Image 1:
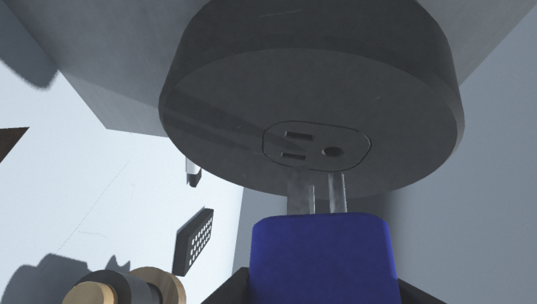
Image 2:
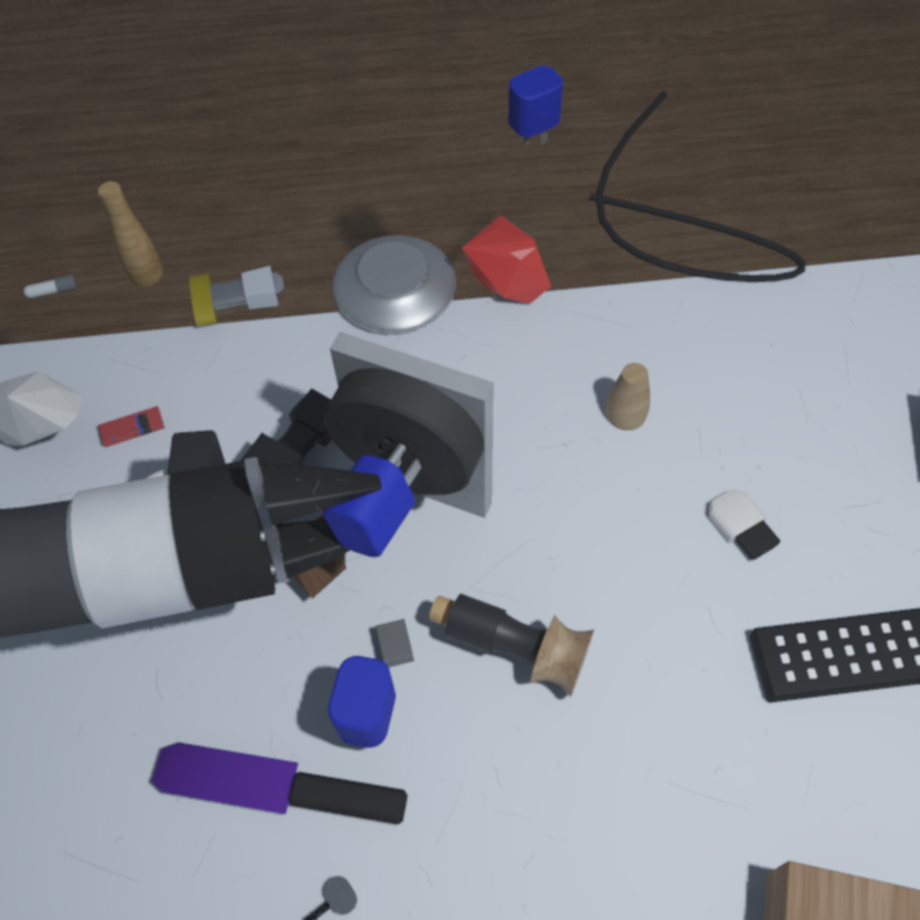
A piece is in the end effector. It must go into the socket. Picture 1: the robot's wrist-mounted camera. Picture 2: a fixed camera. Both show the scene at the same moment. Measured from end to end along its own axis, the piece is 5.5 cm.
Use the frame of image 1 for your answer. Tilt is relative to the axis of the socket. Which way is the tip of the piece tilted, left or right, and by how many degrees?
Left, 5 degrees

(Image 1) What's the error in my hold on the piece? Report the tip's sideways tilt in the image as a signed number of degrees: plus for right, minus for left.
-5°

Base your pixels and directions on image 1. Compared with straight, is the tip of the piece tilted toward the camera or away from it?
The tip is tilted 5° away from the camera.

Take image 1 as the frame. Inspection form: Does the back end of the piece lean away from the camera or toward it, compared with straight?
The back end leans 5° toward the camera.

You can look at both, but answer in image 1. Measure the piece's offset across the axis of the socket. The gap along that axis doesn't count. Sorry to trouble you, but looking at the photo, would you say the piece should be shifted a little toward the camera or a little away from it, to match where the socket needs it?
toward

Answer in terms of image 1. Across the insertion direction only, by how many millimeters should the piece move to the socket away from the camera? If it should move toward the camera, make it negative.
-12 mm

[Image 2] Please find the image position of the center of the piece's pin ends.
[405, 453]

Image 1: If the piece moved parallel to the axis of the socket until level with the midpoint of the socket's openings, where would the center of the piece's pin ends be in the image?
[317, 166]

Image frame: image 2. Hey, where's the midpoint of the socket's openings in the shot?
[389, 445]

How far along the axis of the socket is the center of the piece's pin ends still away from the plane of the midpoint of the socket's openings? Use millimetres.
3 mm

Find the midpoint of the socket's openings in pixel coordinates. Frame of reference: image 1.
[313, 149]

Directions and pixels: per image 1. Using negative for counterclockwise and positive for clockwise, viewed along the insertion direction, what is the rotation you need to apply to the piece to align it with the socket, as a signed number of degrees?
+18°

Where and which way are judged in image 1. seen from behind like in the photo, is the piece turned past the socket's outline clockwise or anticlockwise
anticlockwise

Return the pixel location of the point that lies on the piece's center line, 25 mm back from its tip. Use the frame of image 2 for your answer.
[381, 489]

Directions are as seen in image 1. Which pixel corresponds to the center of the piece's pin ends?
[317, 175]

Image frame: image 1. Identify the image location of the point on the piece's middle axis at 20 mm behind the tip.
[319, 236]

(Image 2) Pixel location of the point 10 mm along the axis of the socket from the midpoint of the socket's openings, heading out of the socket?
[381, 460]

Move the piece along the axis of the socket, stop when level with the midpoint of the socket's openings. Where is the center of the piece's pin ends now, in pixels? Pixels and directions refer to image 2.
[408, 449]

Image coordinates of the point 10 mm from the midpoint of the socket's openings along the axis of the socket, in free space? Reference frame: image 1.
[311, 180]

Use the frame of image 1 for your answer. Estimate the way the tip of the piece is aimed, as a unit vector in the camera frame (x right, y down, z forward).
[0.05, -0.84, 0.54]

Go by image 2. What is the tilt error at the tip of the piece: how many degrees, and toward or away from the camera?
2° away from the camera
